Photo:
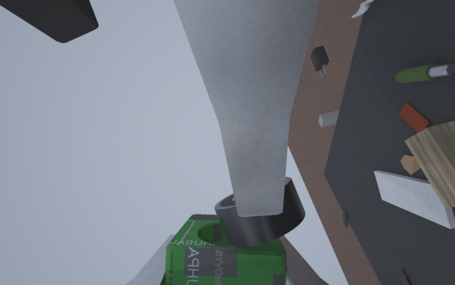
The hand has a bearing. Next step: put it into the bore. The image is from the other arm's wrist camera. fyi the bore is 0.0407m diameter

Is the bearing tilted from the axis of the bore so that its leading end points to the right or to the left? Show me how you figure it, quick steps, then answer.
Leading end at (264, 223)
10 mm back along its center line: (256, 204)
If it were straight, that would be at (264, 203)
The difference has a component of 7.8 px to the left
At about 2.05 px/mm, that's 7.8 / 2.05 = 3.8 mm
Its rear end leans asin(3.8 / 10) = 22° that way, so its leading end points to the right
So: Right
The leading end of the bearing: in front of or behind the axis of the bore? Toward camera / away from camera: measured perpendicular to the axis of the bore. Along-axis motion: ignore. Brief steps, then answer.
Leading end at (264, 223), bore at (231, 231)
Gap along the axis ≈ 14.0 mm
Pushed straight in, it lands at (264, 253)
Its miss has a component of 19.1 px toward the viewer
Scale that way ≈ 0.74 px/mm
Offset = 19.1 / 0.74 = 25.8 mm
So: In front
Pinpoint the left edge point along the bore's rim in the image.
(199, 230)
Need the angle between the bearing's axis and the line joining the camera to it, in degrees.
71
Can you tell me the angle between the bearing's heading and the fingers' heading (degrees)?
17
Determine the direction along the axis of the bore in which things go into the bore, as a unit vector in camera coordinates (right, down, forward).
[-0.02, 1.00, -0.07]
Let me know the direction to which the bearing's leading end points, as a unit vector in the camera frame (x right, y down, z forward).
[0.36, 0.93, -0.08]
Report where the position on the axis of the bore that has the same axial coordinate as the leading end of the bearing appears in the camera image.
(231, 209)
